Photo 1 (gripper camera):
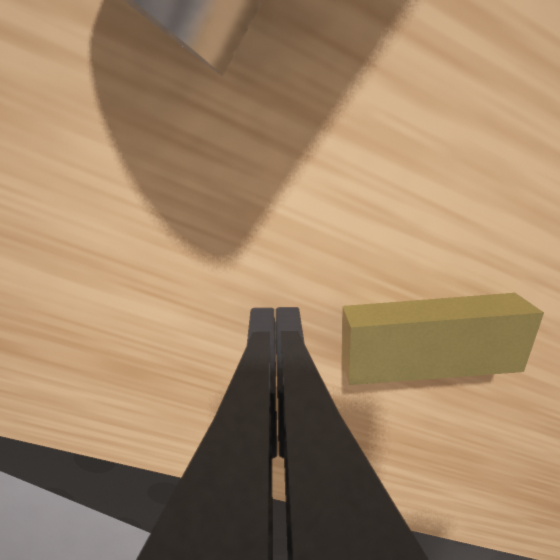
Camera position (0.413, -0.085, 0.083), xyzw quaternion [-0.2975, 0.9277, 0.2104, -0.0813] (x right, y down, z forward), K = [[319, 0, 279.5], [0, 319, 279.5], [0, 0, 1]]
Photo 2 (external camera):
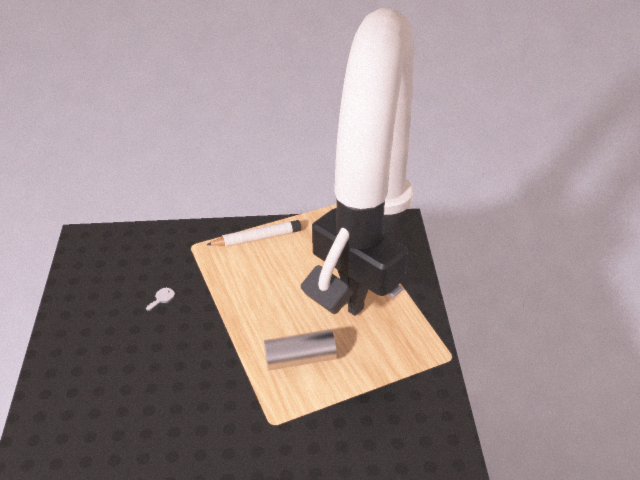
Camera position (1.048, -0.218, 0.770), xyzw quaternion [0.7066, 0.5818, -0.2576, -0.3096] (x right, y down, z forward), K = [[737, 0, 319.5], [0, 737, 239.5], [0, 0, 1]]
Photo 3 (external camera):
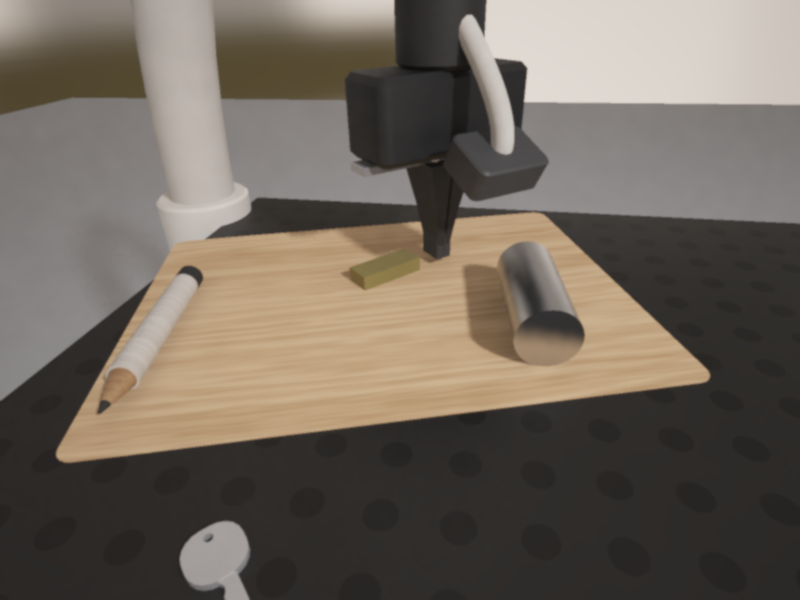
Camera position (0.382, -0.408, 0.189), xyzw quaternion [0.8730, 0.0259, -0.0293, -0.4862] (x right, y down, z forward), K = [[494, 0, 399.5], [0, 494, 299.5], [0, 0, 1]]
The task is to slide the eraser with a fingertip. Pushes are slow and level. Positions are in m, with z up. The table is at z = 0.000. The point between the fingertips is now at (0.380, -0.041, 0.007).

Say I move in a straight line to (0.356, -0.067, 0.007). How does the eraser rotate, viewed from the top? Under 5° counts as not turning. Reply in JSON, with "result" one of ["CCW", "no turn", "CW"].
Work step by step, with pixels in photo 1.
The push goes from (275, 336) to (400, 313).
In photo 1, it goes mostly right.
The center of mass is at (432, 338).
The push's line passes above the center of mass.
Pushing right, above the center of mass, turns it clockwise.
Answer: {"result": "CW"}

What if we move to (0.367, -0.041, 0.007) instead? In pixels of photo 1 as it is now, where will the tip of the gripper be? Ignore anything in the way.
(312, 357)
